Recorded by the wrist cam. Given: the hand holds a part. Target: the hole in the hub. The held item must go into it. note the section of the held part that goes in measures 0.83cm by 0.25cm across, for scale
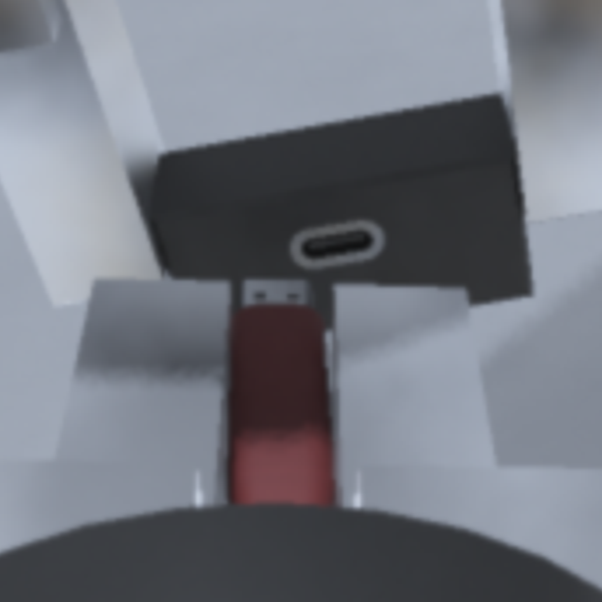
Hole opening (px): (337, 244)
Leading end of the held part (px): (275, 287)
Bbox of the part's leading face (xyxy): [240, 278, 311, 296]
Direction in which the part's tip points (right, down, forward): [-0.10, -0.67, 0.73]
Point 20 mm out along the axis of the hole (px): (341, 344)
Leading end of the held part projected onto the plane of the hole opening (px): (276, 250)
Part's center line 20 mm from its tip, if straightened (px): (273, 396)

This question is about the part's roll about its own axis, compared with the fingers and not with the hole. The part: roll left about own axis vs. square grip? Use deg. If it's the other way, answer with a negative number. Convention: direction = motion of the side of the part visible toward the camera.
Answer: 0.0

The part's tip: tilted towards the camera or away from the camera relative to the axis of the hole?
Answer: Towards

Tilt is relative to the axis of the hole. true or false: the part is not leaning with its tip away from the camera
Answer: true

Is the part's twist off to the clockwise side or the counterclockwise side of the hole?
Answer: clockwise

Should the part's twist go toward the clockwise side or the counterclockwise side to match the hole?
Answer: counterclockwise

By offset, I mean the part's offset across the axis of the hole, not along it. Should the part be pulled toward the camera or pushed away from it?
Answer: pulled

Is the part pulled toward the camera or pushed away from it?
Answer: pushed

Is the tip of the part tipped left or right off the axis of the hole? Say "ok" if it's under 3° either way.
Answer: ok
